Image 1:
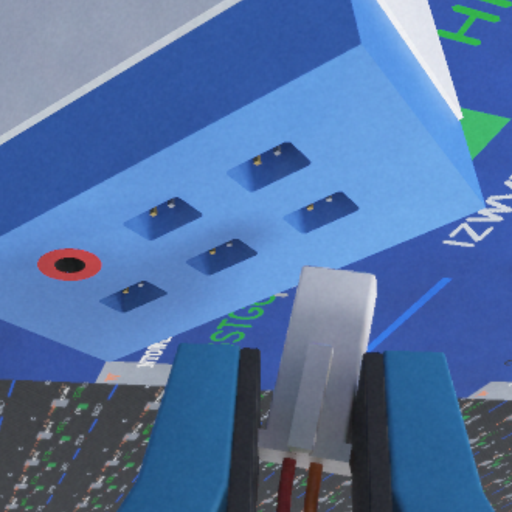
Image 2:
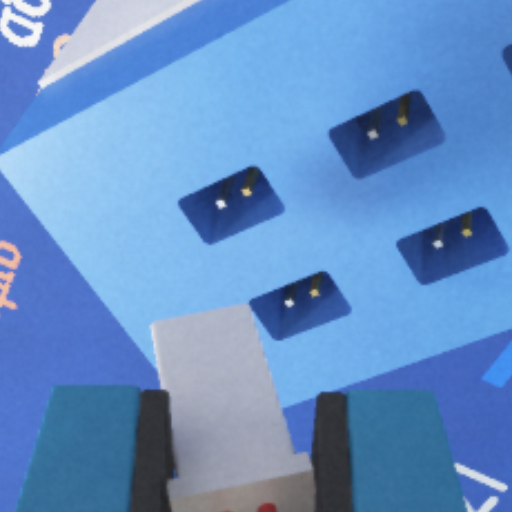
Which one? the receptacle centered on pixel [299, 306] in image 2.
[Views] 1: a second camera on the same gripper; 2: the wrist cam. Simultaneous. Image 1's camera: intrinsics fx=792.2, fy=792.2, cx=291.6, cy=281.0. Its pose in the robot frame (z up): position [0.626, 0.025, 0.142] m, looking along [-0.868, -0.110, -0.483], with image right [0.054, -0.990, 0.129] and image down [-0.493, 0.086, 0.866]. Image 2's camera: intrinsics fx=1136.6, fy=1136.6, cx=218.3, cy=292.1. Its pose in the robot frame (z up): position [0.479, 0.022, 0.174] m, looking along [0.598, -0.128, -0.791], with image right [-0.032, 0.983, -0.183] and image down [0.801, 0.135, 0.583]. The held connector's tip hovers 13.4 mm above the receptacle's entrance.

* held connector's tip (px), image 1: [340, 278]
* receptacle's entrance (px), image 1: [268, 167]
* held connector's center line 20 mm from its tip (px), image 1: [308, 436]
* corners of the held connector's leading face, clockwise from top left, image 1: [301, 263], [376, 272], [377, 293], [306, 284]
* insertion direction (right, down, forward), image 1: [-0.13, -0.87, 0.48]
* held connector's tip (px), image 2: [203, 335]
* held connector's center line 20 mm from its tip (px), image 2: [240, 487]
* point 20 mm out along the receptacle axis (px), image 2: [270, 443]
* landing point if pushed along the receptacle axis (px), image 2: [230, 252]
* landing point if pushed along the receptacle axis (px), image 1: [323, 190]

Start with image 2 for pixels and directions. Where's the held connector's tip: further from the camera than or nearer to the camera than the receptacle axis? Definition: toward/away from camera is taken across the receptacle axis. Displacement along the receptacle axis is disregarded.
nearer

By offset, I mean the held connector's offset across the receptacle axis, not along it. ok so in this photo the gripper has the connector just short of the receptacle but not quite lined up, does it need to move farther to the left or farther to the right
farther to the right

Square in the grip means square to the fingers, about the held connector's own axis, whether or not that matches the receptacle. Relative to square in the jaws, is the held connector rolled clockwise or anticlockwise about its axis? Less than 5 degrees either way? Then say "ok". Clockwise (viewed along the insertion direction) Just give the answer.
anticlockwise

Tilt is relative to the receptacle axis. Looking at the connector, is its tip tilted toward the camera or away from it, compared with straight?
away

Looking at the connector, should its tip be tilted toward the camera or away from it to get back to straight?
toward

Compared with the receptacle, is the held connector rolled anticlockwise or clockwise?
clockwise

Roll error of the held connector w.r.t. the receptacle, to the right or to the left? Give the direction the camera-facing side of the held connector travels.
right

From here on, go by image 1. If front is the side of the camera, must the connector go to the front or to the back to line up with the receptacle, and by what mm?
To the front, 7 mm.

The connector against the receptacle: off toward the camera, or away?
away

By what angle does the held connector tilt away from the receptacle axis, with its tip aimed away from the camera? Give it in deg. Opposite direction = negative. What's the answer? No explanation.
-1
